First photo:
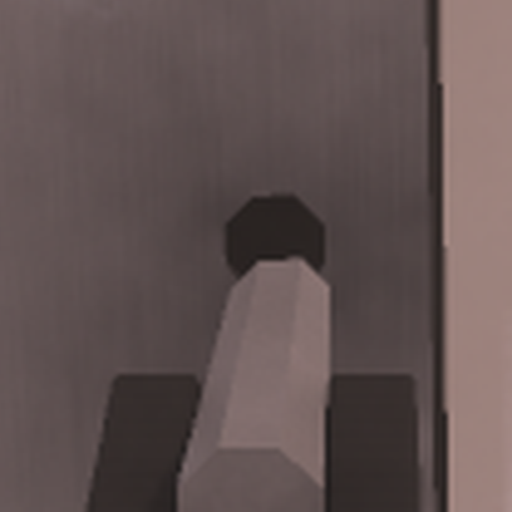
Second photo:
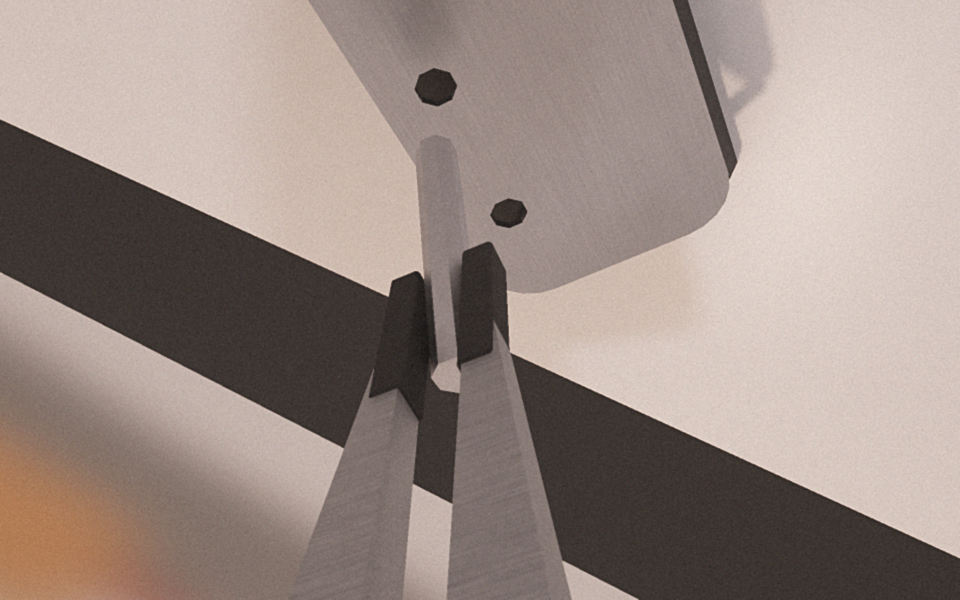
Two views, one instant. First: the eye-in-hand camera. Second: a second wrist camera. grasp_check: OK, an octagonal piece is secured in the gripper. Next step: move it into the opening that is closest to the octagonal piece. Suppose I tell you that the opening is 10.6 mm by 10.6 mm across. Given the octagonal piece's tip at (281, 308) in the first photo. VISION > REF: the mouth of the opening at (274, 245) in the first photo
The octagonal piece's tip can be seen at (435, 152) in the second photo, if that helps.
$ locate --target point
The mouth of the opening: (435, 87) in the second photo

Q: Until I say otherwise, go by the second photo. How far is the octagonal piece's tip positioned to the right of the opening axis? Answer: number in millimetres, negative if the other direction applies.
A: -2
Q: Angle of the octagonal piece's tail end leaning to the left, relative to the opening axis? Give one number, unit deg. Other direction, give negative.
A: -0.1
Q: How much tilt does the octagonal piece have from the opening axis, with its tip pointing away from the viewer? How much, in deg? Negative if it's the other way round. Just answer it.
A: -0.9
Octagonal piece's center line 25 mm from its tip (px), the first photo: (272, 365)
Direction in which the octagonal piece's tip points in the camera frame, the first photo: [-0.01, -0.26, 0.96]
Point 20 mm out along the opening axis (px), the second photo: (440, 127)
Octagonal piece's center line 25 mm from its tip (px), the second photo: (442, 217)
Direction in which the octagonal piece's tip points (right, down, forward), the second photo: [-0.10, -0.69, 0.71]
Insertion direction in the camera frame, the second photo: [-0.10, -0.68, 0.72]
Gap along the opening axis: 30 mm
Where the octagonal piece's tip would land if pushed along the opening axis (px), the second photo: (429, 88)
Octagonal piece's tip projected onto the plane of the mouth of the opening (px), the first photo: (290, 250)
